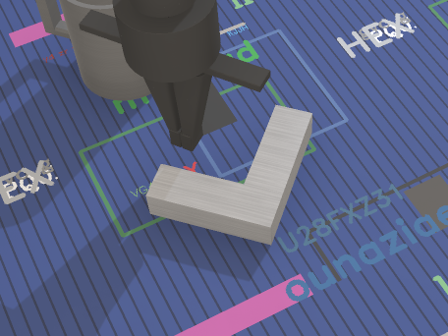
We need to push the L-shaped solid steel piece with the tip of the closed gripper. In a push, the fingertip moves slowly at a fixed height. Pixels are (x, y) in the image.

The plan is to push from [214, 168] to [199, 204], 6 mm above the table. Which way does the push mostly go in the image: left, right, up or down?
down

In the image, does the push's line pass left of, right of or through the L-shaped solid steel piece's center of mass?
Left of it

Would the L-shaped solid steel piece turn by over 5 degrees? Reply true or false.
true
